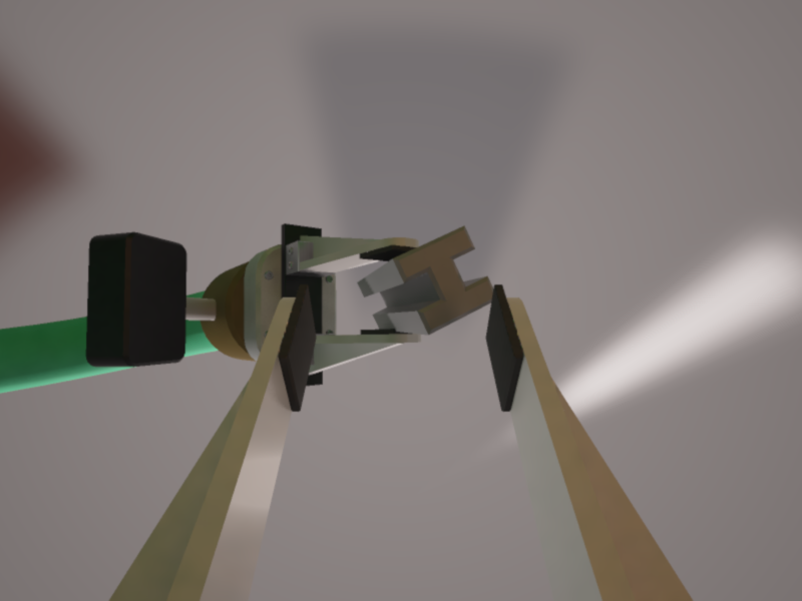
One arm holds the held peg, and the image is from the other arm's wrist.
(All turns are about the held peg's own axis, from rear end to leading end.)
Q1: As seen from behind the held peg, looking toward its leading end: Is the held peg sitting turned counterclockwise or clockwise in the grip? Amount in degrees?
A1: Clockwise, 25°
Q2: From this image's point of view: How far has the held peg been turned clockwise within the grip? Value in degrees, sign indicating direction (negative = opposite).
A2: -25
